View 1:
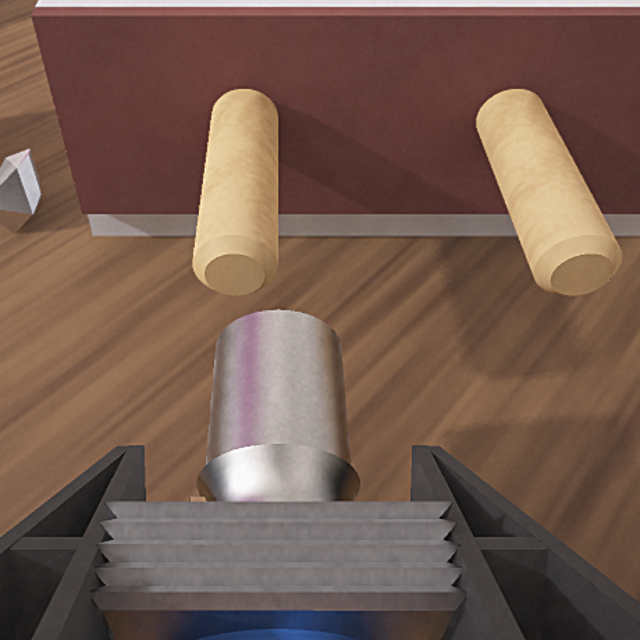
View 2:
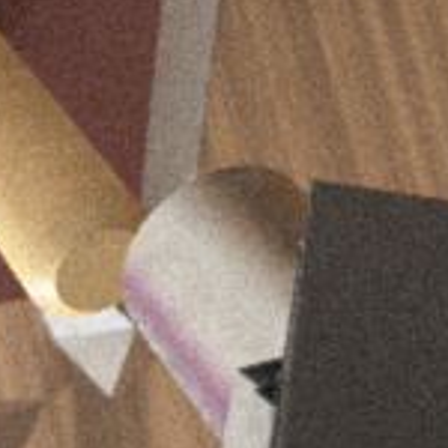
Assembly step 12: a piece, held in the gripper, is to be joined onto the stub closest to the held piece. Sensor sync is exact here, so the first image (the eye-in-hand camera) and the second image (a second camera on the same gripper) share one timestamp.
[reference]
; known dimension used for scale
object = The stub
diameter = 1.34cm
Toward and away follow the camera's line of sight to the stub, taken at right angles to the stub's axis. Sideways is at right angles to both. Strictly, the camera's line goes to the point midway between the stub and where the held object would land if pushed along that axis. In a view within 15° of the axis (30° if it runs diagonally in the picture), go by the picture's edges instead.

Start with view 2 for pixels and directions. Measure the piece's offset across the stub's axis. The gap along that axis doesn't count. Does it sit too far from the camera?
No.

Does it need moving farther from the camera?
Yes.

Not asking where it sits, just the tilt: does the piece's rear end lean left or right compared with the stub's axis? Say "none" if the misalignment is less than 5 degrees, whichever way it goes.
none

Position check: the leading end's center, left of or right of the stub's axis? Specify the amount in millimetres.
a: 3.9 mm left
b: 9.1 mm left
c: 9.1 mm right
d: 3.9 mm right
c

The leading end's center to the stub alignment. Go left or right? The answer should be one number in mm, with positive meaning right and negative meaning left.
-9.1
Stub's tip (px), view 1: (234, 275)
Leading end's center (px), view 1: (278, 349)
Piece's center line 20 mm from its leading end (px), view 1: (278, 475)
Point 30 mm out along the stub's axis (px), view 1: (223, 454)
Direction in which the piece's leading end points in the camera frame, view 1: [0.00, -0.67, 0.74]
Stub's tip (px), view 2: (102, 271)
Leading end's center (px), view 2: (217, 254)
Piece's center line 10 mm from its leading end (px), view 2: (272, 318)
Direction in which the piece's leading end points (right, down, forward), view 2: [-0.55, -0.52, 0.65]
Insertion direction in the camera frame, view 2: [-0.55, -0.52, 0.65]
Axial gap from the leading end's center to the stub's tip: 9.3 mm
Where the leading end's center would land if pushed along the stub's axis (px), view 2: (171, 200)
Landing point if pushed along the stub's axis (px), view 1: (278, 302)
